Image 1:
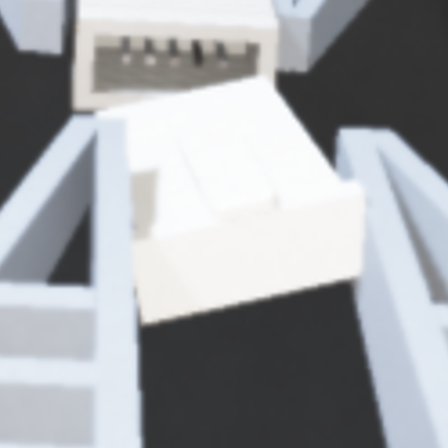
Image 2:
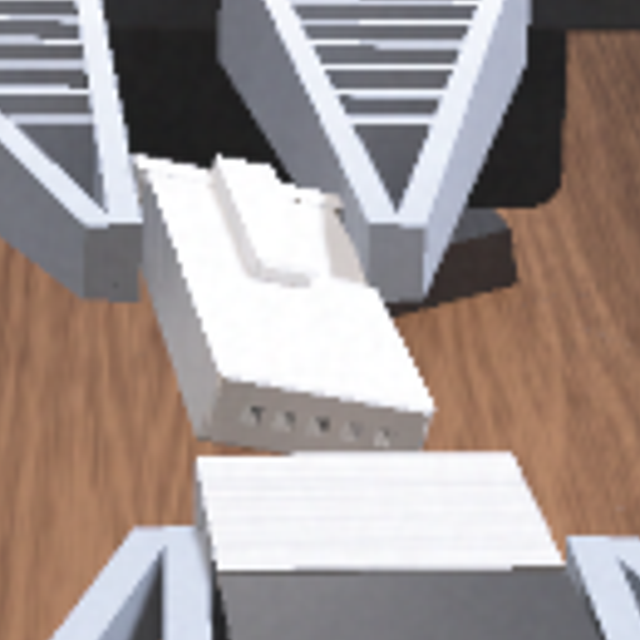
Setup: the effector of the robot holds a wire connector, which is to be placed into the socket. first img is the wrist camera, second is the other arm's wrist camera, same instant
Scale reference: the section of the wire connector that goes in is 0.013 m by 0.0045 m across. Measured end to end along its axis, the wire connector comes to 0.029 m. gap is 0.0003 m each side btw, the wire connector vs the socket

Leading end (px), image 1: [185, 122]
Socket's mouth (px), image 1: [175, 67]
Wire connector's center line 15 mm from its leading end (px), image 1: [217, 185]
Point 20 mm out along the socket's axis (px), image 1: [187, 166]
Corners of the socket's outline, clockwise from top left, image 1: [94, 34], [260, 42], [256, 101], [91, 93]
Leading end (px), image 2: [318, 426]
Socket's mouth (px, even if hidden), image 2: [351, 526]
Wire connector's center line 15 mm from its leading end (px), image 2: [267, 303]
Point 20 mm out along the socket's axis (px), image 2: [304, 374]
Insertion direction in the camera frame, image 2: [0.09, 0.21, -0.97]
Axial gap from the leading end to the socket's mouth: 12.1 mm
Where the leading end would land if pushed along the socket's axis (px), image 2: [347, 523]
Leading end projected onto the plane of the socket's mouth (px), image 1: [178, 66]

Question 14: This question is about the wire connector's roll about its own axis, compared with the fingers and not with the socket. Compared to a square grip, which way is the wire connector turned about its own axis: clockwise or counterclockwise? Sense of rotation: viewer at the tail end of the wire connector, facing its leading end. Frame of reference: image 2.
Counterclockwise

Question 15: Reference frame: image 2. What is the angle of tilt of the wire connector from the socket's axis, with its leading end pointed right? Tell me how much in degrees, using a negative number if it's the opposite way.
3.0

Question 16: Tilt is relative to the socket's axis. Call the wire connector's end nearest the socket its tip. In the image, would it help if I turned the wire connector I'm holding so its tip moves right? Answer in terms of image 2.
No

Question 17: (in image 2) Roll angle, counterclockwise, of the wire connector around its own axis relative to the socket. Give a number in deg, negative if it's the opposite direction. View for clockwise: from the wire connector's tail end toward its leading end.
13.6

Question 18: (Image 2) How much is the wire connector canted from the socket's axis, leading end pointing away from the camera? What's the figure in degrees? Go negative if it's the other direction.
7.3

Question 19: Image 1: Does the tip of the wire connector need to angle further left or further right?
Further right
